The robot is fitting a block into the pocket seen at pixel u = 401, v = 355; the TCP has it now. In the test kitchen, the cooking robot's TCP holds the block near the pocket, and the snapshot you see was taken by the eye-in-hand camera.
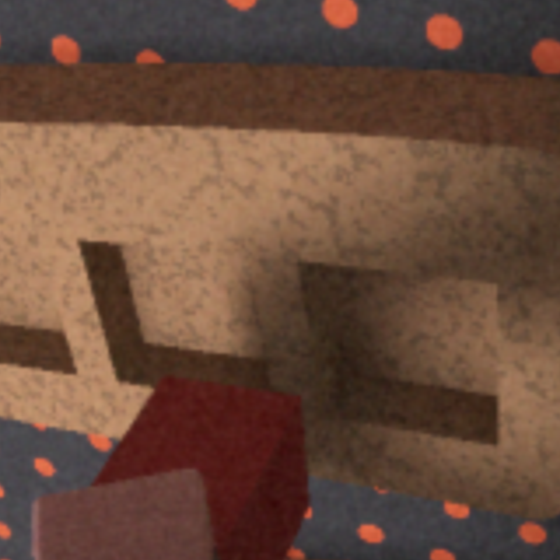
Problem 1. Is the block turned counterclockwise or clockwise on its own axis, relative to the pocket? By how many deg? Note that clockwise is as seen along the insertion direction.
Clockwise, 1°
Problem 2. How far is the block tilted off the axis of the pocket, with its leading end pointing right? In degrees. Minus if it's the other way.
-1
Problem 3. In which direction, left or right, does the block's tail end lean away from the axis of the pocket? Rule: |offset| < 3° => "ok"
ok
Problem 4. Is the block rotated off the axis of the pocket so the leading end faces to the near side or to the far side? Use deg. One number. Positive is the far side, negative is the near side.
3
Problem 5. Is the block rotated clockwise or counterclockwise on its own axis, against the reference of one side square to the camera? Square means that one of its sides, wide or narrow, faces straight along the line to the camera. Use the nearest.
Counterclockwise
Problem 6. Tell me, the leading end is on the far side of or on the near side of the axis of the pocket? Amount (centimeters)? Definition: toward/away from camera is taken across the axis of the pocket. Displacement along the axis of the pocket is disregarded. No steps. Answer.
Far side, 1.51 cm
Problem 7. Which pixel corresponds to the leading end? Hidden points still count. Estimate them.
(240, 437)
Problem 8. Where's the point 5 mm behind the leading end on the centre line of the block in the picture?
(224, 467)
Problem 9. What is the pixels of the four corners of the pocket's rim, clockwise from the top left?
(297, 260), (497, 284), (497, 446), (319, 415)
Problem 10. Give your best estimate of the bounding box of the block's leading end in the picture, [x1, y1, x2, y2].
[172, 377, 305, 496]
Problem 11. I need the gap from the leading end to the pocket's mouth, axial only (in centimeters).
0.79 cm
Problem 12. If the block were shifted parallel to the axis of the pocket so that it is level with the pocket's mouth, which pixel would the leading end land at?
(266, 393)
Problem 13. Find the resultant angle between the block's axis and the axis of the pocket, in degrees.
3°
